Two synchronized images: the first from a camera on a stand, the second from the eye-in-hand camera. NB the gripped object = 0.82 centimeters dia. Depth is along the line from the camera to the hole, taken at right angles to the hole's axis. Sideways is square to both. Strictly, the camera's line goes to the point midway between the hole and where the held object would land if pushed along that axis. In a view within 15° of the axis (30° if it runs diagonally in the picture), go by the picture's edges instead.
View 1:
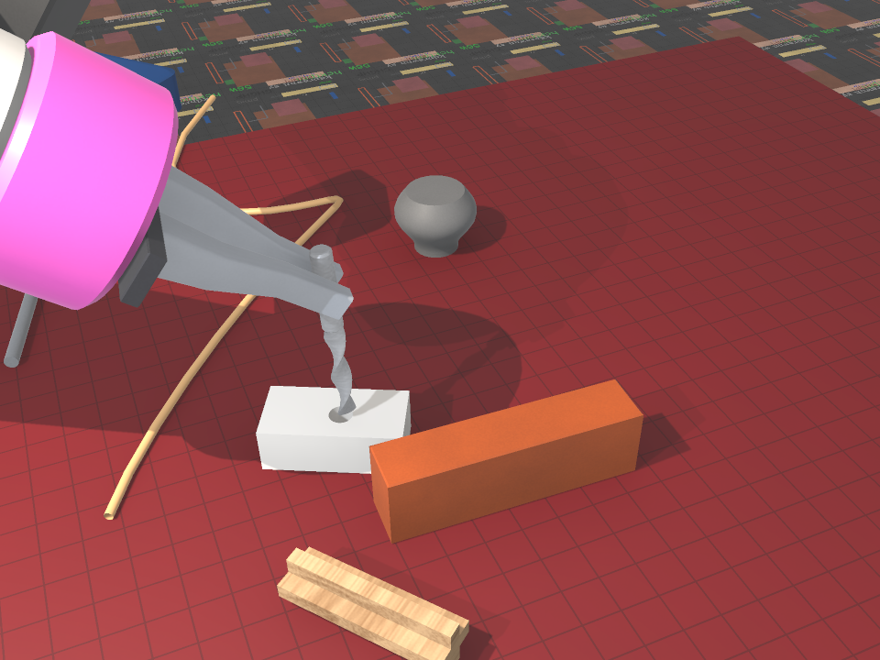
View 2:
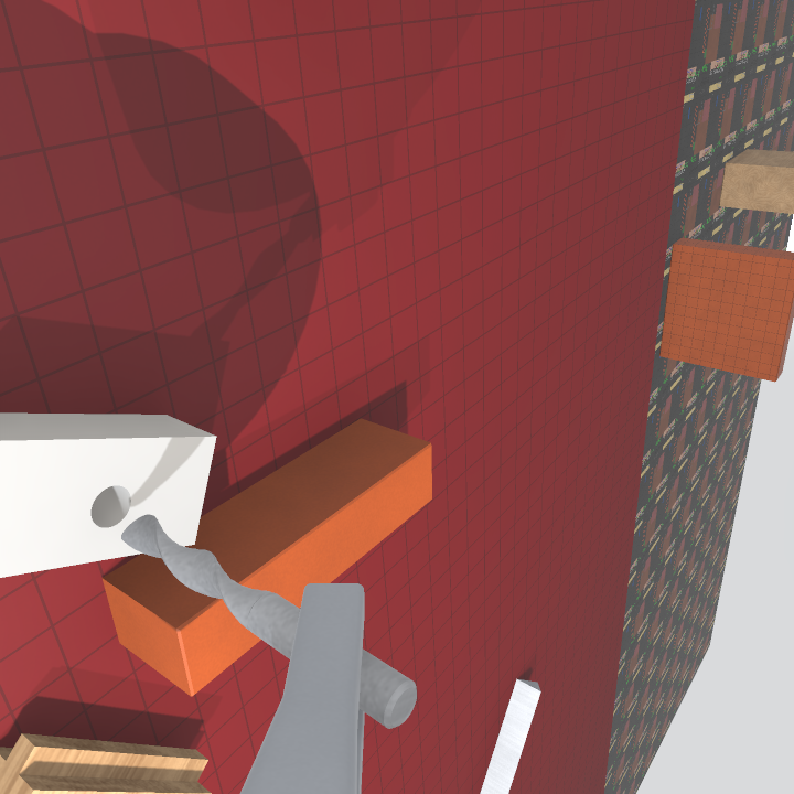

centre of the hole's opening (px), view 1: (340, 414)
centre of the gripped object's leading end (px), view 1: (346, 410)
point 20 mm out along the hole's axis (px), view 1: (336, 377)
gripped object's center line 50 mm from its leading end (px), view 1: (330, 311)
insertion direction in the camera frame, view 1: [0.01, 0.78, 0.62]
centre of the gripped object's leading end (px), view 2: (136, 527)
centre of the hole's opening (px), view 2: (111, 506)
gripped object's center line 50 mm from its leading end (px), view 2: (288, 629)
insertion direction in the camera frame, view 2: [-0.79, -0.25, 0.56]
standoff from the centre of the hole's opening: 5.5 mm
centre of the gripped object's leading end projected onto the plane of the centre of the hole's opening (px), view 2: (122, 518)
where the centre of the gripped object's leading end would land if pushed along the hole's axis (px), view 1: (347, 420)
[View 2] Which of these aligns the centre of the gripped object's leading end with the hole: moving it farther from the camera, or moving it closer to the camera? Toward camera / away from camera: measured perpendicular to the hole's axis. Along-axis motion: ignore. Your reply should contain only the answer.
closer
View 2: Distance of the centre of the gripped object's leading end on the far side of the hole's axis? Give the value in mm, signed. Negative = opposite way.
4.5
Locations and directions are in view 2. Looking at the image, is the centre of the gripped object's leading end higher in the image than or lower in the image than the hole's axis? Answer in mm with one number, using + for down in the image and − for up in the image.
1.0
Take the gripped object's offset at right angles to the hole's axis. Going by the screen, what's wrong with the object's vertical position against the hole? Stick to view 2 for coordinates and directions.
It's low
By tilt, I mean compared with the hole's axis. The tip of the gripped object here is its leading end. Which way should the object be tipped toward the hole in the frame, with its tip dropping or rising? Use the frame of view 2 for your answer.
dropping
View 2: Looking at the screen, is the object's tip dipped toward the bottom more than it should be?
No
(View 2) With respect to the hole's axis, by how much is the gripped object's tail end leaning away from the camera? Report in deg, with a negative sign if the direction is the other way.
-2
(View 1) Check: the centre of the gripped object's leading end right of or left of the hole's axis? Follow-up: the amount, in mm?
right, 2.6 mm
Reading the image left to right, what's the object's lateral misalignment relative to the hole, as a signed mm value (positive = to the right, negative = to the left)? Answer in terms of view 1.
+2.6 mm
